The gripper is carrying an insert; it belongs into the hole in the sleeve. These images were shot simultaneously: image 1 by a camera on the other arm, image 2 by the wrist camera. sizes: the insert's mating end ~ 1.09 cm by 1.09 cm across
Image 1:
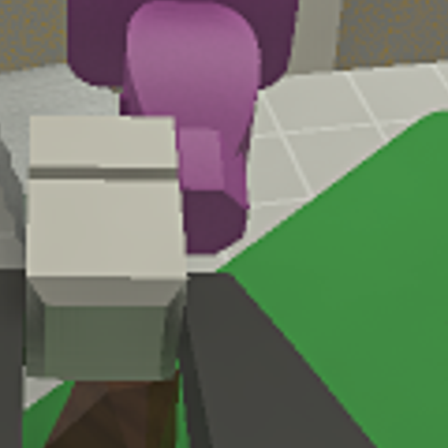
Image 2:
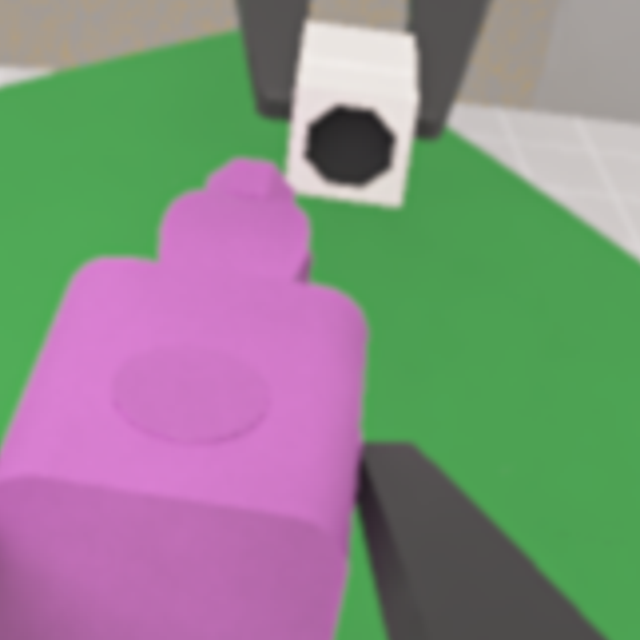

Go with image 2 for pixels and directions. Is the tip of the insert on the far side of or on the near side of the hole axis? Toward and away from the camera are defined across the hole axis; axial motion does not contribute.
far side
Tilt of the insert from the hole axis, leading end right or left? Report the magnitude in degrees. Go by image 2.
right, 1 degree
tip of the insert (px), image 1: (199, 223)
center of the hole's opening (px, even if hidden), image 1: (99, 168)
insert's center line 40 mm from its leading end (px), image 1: (180, 12)
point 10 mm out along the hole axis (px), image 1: (97, 107)
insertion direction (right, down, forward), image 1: [-0.02, 0.73, -0.68]
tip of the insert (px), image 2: (251, 197)
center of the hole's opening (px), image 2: (349, 146)
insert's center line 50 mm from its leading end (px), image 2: (193, 439)
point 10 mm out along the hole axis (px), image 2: (347, 183)
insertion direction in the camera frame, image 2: [0.18, -0.60, 0.78]
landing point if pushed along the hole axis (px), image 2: (251, 195)
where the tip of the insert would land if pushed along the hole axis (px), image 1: (199, 227)
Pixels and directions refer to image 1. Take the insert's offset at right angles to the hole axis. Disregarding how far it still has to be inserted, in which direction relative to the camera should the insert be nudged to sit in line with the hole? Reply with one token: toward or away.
toward
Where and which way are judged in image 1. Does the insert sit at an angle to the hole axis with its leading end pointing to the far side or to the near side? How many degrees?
0 degrees
